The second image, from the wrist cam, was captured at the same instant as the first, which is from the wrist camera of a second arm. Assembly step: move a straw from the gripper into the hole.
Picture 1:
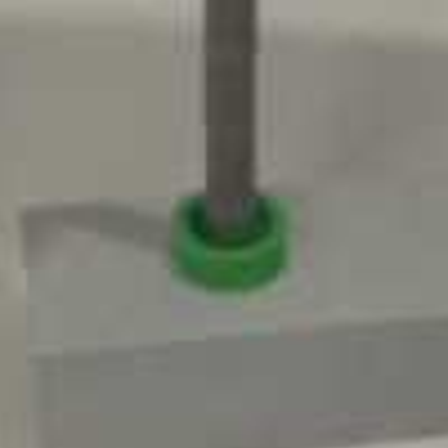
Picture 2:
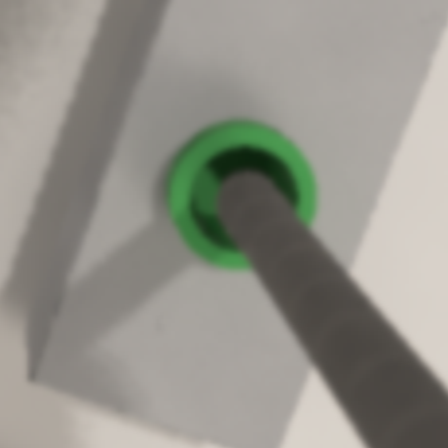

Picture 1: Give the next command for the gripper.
It's lined up and straight, so slide it straight in.
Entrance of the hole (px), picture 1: (230,222)
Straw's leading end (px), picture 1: (230,209)
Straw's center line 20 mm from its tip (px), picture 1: (230,117)
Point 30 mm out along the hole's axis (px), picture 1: (230,81)
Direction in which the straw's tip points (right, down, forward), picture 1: [-0.03, 0.74, 0.68]
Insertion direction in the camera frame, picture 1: [-0.03, 0.74, 0.68]
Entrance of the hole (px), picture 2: (244,199)
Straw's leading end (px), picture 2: (246,202)
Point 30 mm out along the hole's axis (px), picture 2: (274,240)
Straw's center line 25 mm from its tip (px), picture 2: (272,237)
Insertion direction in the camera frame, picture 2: [0.05, -0.20, 0.98]
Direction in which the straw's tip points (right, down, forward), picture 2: [0.05, -0.20, 0.98]
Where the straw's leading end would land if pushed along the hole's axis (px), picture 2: (244,199)
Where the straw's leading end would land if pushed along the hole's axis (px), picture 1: (230,222)
